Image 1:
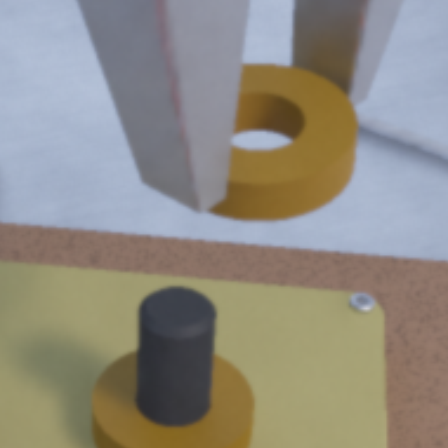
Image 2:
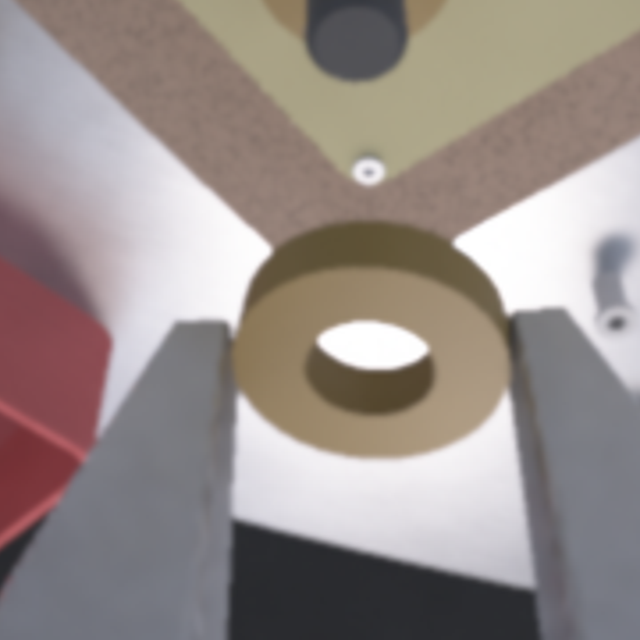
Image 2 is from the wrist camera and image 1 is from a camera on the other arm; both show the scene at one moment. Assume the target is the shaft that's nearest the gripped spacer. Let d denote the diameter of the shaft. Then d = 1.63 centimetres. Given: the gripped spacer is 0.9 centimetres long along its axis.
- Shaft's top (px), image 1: (177, 306)
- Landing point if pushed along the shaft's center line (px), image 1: (242, 339)
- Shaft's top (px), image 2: (356, 43)
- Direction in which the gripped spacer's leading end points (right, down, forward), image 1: [0.03, 0.75, 0.66]
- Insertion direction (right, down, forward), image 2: [-0.05, -0.62, 0.78]
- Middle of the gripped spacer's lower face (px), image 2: (374, 322)
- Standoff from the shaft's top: 45 mm

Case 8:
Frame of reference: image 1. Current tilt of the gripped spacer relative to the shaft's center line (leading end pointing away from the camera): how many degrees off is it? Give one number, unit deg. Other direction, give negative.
+4.1

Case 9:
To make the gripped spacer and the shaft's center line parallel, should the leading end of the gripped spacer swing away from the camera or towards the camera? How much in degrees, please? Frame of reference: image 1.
4.1° towards

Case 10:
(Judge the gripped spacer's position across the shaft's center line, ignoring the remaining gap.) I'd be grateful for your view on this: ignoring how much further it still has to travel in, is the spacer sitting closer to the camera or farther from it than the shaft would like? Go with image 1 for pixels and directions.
closer

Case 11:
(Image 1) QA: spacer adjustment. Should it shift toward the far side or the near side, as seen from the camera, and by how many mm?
Far side, 9 mm
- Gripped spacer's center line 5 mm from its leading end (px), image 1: (258, 138)
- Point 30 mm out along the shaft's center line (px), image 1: (183, 190)
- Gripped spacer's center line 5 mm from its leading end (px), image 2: (372, 349)

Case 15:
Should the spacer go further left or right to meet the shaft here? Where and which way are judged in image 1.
left

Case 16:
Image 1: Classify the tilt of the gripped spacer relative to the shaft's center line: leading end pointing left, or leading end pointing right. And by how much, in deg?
3.2° right

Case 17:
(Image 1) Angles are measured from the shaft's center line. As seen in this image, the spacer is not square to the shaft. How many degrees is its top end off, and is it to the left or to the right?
3.2 degrees, to the left
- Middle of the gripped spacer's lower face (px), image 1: (258, 159)
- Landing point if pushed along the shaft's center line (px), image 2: (366, 130)

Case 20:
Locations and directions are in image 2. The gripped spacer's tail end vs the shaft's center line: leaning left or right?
Left

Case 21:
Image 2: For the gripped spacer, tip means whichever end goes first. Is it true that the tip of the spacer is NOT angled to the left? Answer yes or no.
yes
